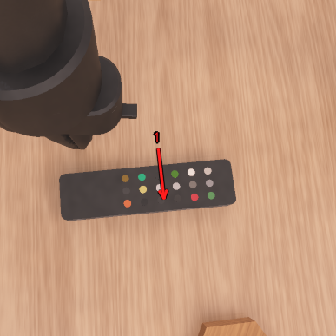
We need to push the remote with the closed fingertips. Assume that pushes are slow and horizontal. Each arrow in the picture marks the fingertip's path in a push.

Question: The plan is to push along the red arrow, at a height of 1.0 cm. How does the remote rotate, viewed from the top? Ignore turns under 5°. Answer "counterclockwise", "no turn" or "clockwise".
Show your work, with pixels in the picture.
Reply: The push goes from [158, 149] to [163, 197].
In the picture, it goes mostly down.
The center of mass is at [146, 190].
The push's line passes right of the center of mass.
Pushing down, right of the center of mass, turns it clockwise.
Answer: clockwise
